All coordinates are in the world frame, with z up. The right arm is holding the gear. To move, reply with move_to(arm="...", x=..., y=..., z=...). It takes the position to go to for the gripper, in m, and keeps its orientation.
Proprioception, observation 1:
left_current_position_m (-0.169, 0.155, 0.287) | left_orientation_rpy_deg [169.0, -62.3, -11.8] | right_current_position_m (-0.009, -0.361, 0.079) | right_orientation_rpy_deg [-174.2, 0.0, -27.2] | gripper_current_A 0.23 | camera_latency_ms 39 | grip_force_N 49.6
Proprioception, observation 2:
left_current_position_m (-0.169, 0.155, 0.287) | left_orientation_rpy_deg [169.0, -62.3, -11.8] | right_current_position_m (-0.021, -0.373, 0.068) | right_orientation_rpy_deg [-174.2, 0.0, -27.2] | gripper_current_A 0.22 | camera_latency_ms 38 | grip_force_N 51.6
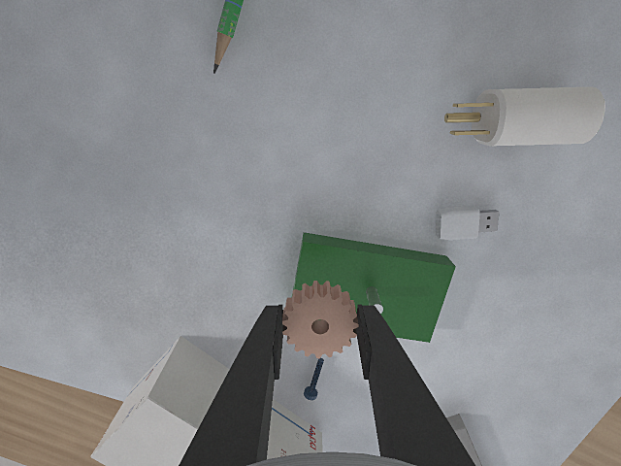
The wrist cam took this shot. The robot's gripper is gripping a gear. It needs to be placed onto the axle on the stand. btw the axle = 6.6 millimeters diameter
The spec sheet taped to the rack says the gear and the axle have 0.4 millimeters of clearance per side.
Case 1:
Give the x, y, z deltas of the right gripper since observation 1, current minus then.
(-0.012, -0.012, -0.011)
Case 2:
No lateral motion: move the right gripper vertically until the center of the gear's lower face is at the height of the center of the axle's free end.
move_to(arm="right", x=-0.021, y=-0.373, z=0.039)
